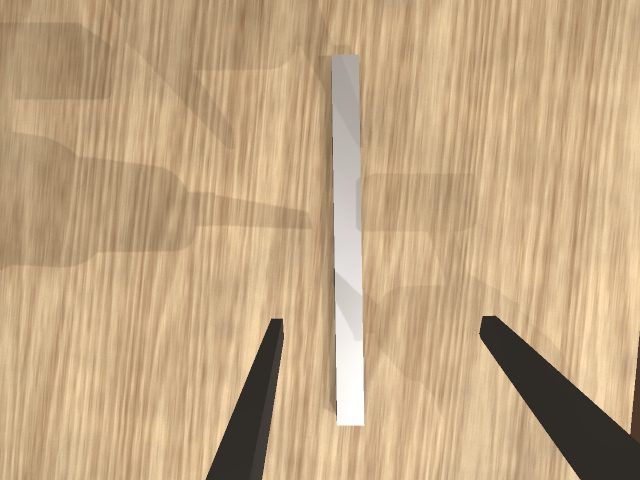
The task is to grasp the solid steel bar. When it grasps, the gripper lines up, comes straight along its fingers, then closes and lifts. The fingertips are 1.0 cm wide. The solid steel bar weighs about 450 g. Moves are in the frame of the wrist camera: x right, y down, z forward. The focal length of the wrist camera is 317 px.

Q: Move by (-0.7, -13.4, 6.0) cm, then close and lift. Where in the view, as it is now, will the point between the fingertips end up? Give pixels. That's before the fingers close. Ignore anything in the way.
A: (348, 59)

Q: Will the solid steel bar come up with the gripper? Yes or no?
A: No
